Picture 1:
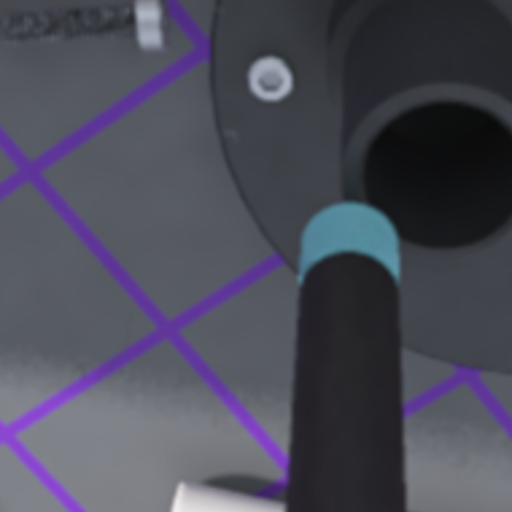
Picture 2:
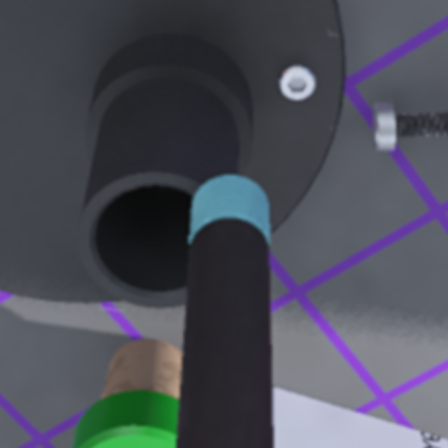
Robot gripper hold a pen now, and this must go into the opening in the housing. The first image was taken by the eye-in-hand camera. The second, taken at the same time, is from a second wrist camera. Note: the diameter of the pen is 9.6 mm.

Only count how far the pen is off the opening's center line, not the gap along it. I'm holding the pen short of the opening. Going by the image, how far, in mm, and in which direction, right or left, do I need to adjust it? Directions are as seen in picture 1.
9.7 mm, right

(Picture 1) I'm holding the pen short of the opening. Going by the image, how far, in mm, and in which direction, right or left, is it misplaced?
9.7 mm, left

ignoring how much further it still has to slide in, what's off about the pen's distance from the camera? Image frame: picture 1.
it's too far

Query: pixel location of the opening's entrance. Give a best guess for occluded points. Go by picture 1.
(444, 179)

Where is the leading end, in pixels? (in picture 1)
(349, 242)

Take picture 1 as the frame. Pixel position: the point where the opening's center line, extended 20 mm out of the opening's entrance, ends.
(453, 275)

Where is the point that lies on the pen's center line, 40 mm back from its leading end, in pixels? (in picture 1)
(346, 466)

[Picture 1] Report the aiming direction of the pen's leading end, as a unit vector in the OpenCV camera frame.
[0.03, -0.45, 0.89]

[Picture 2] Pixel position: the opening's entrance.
(157, 242)

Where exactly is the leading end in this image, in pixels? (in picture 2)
(230, 204)

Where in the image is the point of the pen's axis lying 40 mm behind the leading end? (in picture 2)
(225, 403)

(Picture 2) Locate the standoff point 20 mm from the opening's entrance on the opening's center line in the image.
(147, 332)

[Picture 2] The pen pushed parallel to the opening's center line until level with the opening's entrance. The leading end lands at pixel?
(230, 200)

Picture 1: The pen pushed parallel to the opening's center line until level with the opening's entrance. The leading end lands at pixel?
(349, 237)
